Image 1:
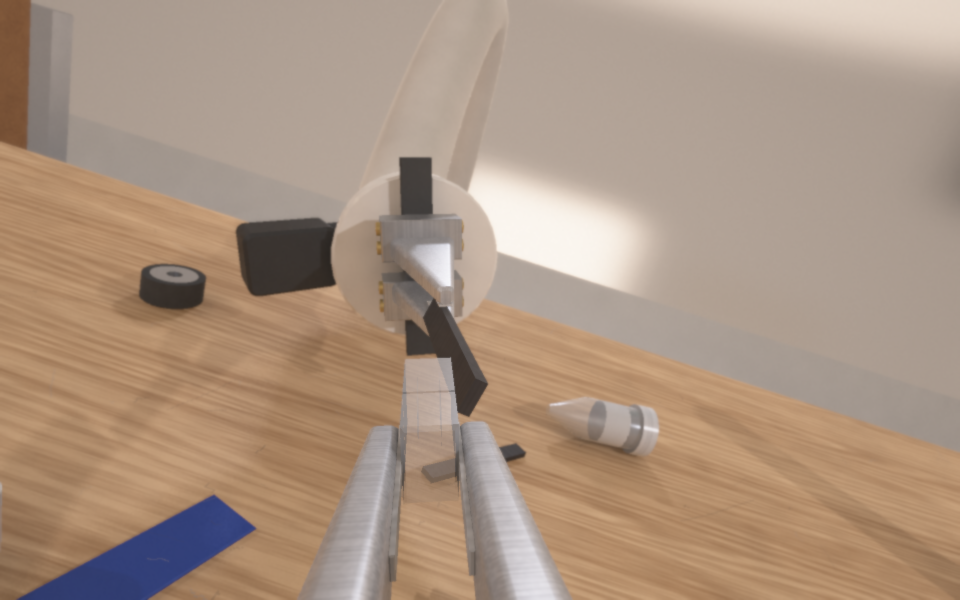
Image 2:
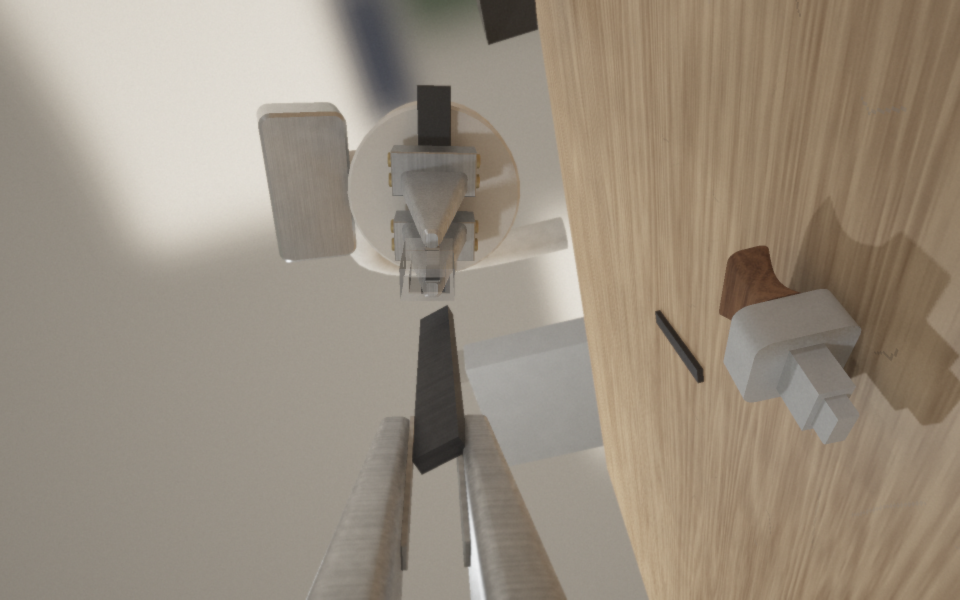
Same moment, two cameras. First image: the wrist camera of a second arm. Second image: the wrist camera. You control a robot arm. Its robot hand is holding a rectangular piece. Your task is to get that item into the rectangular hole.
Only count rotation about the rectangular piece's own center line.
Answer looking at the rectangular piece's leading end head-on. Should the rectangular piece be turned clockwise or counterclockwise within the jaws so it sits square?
Counterclockwise

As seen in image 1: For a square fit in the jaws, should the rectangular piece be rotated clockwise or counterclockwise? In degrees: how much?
Counterclockwise, 29 degrees

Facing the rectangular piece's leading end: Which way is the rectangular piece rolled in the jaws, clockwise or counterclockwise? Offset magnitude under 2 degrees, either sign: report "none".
Clockwise

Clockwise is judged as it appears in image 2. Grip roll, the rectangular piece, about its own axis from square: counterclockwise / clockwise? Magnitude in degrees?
Counterclockwise, 29 degrees
